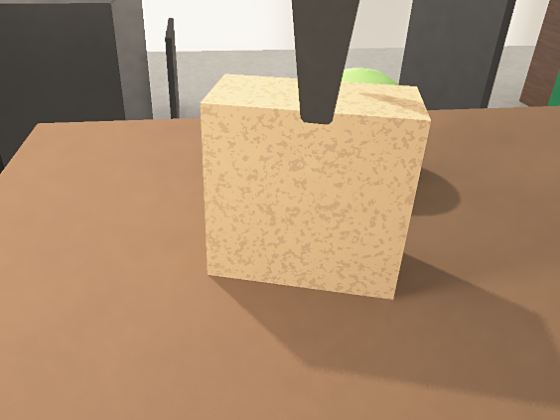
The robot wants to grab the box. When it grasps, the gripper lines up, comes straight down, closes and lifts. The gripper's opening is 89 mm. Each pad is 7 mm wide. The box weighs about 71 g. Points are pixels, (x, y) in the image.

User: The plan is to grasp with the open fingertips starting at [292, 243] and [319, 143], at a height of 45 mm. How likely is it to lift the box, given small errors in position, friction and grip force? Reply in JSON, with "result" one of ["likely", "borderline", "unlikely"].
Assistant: {"result": "likely"}
